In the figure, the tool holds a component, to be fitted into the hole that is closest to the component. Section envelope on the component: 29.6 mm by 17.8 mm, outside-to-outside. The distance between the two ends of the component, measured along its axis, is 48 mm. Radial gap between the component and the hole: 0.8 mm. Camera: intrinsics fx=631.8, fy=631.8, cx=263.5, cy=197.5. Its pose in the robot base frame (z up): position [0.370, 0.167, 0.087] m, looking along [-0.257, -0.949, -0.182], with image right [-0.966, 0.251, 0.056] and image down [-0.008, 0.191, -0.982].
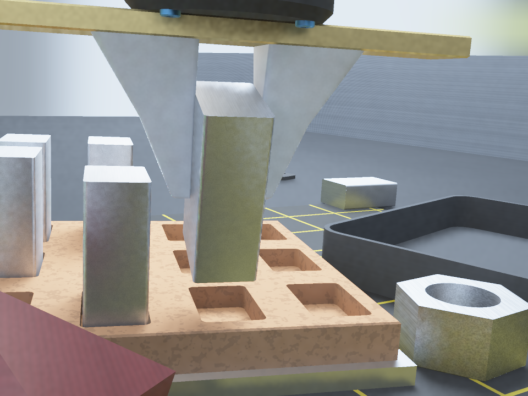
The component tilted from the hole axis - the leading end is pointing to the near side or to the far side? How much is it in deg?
15° to the far side
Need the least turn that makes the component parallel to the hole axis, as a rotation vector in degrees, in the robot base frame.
[15, -1, 0]
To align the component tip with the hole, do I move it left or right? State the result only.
Right
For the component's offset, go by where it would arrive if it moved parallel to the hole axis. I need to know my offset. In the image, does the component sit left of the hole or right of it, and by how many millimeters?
Left of it, 3.0 mm
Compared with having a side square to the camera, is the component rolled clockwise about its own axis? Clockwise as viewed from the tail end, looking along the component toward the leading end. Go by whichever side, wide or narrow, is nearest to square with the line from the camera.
No
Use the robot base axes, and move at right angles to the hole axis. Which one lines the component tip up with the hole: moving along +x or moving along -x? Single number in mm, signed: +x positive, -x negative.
-4.5
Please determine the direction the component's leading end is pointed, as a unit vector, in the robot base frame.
[-0.02, -0.26, -0.96]
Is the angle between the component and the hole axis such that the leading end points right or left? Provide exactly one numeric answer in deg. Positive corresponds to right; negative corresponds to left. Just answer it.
-2
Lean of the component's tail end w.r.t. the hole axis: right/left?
Right
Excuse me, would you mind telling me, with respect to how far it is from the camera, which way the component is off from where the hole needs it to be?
Too near the camera
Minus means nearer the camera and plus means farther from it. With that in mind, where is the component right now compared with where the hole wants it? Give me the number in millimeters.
-7.9 mm
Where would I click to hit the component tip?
[217, 254]
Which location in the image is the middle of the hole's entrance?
[225, 302]
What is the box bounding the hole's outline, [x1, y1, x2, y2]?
[187, 285, 267, 322]
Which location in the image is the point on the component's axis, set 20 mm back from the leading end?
[222, 193]
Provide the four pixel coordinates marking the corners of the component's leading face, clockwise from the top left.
[182, 230], [238, 229], [257, 281], [193, 283]
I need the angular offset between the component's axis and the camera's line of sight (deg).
59
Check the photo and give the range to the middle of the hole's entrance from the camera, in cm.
20.0 cm
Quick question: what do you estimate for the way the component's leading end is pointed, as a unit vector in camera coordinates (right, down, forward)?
[-0.10, 0.90, 0.43]
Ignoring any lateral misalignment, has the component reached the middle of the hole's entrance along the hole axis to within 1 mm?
No
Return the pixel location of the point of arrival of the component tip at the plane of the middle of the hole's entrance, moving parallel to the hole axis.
[215, 311]
